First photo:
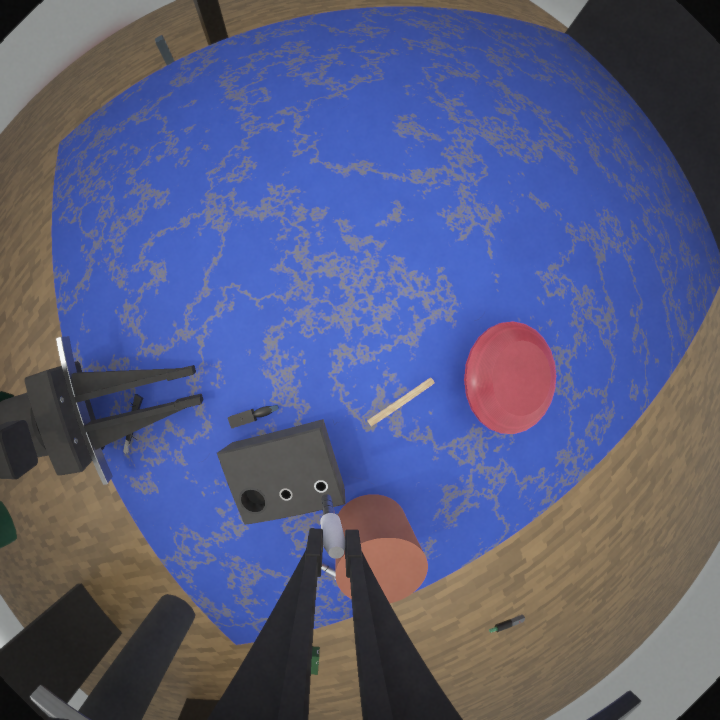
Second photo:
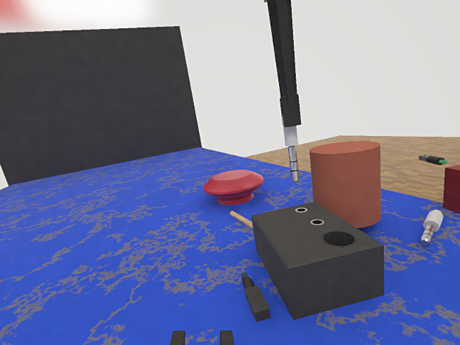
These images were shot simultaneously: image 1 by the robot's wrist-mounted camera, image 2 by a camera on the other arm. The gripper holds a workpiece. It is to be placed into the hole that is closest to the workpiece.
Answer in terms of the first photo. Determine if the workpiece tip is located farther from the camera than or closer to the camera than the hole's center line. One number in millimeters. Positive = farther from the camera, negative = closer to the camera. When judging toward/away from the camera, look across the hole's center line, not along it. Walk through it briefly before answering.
The first photo: tip at (326, 498), hole at (321, 486)
The second photo: tip at (295, 181), hole at (301, 210)
Let g be the gap along the axis, d the offset away from the first photo's camera, and s the offset to the right in the first photo
s ≈ 4.2 mm
In the first photo it looks 6.9 mm out along the axis: 0.38 g + 0.92 d - 0.02 s = 6.9
In the second photo it looks 23.4 mm out along the axis: 0.92 g + 0.4 s = 23.4
Solving: g = 23.6 mm, d = -2.2 mm
=> -2.2
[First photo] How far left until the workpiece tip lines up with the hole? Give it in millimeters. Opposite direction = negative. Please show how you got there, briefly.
Tip at (326, 498), hole at (321, 486)
Gap along the axis ≈ 23.7 mm
Pushed straight in, it lands at (327, 484)
Its miss has a component of 6.2 px right
Scale that way ≈ 1.46 px/mm
Offset = 6.2 / 1.46 = 4.2 mm
=> 4.2
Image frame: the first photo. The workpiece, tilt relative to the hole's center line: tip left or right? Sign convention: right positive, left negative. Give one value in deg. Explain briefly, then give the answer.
Tip at (326, 498)
50 mm back along its center line: (334, 541)
If it were straight, that would be at (322, 541)
The difference has a component of 11.1 px right
At about 2.2 px/mm, that's 11.1 / 2.2 = 5.0 mm
Its back end leans asin(5.0 / 50) = 6° that way, so its tip points left
=> -6
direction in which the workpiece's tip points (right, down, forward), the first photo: [-0.17, 0.03, 0.98]
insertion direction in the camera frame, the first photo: [-0.07, 0.03, 1.00]
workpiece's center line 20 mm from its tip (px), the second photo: (293, 157)
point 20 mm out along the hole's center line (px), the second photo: (299, 187)
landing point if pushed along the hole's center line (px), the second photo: (298, 208)
